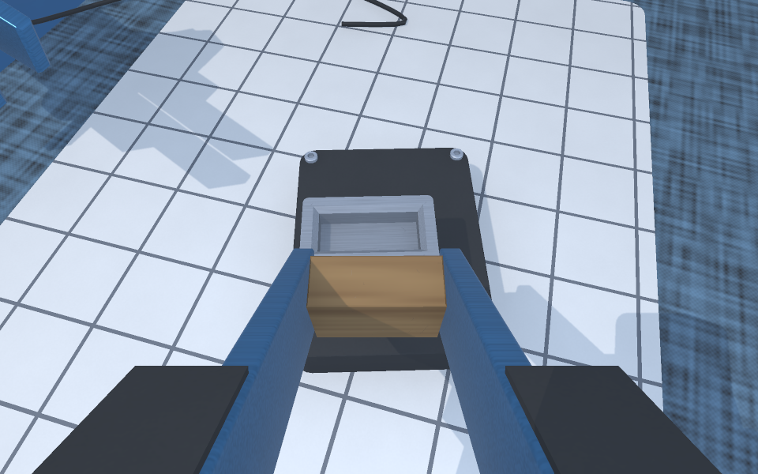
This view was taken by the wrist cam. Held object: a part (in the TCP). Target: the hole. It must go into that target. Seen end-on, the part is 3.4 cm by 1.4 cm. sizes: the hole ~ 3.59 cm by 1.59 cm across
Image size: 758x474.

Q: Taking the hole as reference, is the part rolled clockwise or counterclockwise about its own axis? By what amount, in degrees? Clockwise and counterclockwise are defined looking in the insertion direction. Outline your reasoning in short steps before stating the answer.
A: Across its lower end, its midline runs from (318, 314) to (435, 314)
Matched to the hole, that would run from (318, 316) to (435, 312)
So it's rolled about 2° clockwise
Answer: 2 degrees clockwise
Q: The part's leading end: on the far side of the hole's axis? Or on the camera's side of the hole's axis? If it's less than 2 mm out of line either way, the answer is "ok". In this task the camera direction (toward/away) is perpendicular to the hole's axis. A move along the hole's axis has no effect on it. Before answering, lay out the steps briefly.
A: Lower end at (377, 314), hole at (368, 228)
Gap along the axis ≈ 11.1 mm
Pushed straight in, it lands at (377, 328)
Its miss has a component of 99.7 px towards the camera
Scale that way ≈ 2.7 px/mm
Offset = 99.7 / 2.7 = 36.9 mm
Answer: camera's side
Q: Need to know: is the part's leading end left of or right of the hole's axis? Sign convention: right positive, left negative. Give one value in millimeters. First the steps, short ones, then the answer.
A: Lower end at (377, 314), hole at (368, 228)
Gap along the axis ≈ 11.1 mm
Pushed straight in, it lands at (377, 328)
Its miss has a component of 7.1 px right
Scale that way ≈ 3.01 px/mm
Offset = 7.1 / 3.01 = 2.4 mm
Answer: 2.4
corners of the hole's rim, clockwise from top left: (318, 210), (417, 208), (421, 246), (316, 248)
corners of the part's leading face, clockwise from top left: (320, 292), (434, 292), (437, 337), (317, 337)
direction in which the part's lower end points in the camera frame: [0.01, 0.51, 0.86]
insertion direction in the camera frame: [0.00, 0.52, 0.85]
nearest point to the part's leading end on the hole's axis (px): (368, 210)
